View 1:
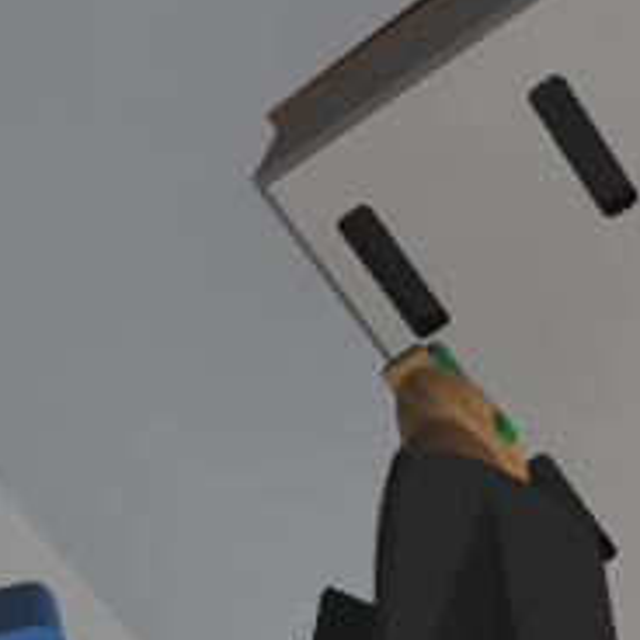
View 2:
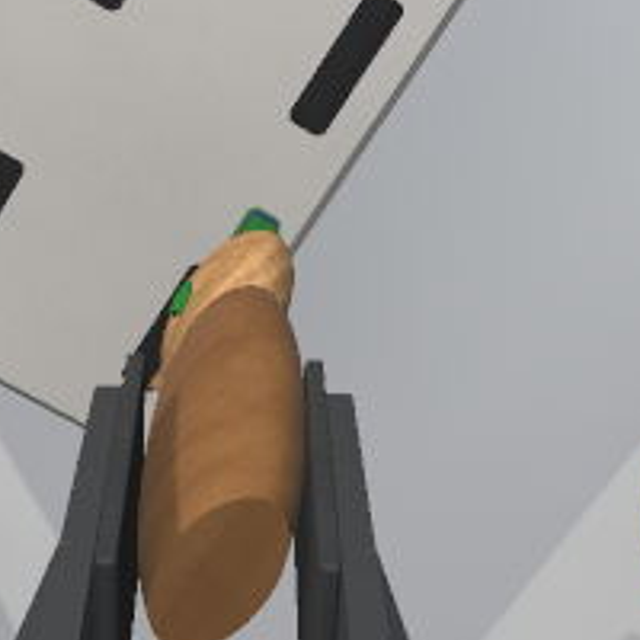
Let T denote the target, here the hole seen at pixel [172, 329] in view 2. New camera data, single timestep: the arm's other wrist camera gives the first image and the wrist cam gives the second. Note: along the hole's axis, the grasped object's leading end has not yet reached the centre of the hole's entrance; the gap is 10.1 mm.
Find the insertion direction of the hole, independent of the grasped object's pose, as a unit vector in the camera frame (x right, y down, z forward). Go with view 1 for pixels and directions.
[-0.03, -0.43, 0.90]
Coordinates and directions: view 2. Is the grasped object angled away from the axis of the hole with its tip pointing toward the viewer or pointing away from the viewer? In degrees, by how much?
0 degrees
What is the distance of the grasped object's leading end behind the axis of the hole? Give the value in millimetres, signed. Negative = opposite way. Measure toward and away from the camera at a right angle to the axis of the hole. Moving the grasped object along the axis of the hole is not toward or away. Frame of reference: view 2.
-13.9
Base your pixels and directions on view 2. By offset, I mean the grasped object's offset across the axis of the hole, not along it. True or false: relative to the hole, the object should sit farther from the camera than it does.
True
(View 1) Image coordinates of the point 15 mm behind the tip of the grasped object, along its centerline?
(463, 439)
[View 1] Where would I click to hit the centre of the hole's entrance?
(393, 272)
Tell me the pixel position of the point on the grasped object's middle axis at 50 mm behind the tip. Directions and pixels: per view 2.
(222, 457)
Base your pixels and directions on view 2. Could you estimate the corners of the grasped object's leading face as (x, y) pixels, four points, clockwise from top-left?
(248, 208), (269, 221), (209, 313), (189, 301)
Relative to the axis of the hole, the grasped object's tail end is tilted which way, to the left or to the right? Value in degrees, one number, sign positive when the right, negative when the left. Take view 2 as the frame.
0
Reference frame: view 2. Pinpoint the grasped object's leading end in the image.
(229, 261)
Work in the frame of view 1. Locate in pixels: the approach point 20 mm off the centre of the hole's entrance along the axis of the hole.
(385, 325)
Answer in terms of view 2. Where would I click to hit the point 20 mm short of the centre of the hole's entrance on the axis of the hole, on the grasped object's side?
(165, 397)
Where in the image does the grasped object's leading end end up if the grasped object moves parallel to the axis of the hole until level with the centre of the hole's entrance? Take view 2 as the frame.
(230, 232)
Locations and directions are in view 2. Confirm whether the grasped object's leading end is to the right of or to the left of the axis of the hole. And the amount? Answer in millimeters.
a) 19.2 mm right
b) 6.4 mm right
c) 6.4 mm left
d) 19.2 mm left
b
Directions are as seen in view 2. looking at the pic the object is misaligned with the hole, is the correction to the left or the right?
to the left
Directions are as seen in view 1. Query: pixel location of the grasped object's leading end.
(464, 392)
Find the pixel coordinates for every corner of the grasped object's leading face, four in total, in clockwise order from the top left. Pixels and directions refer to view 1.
(422, 355), (442, 342), (505, 428), (486, 440)
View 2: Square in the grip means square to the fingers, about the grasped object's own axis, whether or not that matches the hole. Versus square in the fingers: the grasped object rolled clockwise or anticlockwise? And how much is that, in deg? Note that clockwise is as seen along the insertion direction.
clockwise, 29 degrees
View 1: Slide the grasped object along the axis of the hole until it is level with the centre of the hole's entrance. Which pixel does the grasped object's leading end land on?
(465, 363)
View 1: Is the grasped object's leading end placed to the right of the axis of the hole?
yes
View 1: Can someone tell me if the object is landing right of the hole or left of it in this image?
It's landing right of it.
